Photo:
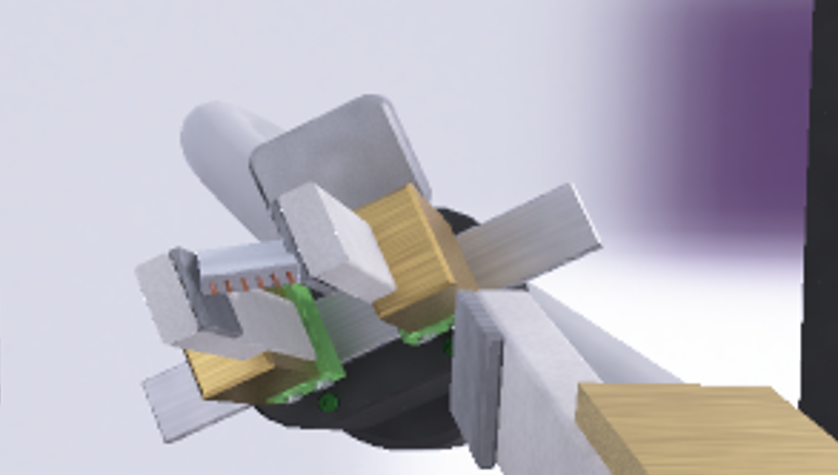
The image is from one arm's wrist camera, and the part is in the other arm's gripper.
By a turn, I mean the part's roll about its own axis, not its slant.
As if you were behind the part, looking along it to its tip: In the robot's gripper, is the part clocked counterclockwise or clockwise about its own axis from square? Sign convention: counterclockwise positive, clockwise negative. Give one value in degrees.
20
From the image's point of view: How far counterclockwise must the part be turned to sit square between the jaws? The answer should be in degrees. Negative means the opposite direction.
20
